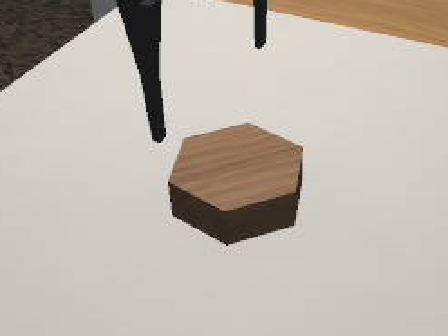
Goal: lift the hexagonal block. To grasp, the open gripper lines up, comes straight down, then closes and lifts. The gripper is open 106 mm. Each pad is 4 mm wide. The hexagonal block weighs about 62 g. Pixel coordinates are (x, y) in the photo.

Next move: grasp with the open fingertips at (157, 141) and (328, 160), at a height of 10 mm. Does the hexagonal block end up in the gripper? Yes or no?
No
